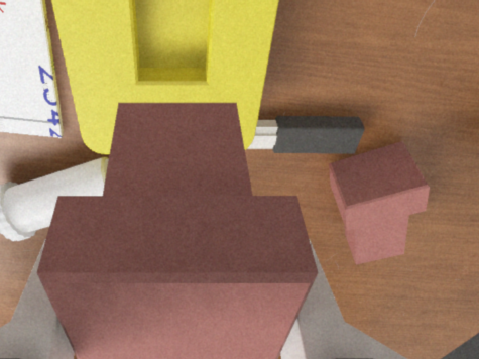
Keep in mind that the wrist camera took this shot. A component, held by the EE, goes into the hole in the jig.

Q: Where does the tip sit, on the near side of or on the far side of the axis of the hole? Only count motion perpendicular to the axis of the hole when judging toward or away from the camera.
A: near side

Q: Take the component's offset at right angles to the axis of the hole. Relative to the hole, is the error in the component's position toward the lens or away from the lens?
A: Toward the lens

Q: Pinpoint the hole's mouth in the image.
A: (172, 43)

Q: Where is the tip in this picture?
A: (177, 152)

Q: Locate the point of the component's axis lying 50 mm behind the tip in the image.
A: (177, 315)

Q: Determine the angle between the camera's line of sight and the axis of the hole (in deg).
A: 21°

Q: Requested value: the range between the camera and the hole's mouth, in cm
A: 16.9 cm

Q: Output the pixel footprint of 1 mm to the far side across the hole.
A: 3.1

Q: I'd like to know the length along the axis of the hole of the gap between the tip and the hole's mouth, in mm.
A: 70.0 mm

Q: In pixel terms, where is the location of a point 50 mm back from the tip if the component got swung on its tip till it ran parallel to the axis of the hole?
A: (176, 315)

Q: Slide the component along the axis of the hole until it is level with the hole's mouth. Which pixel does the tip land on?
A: (178, 37)
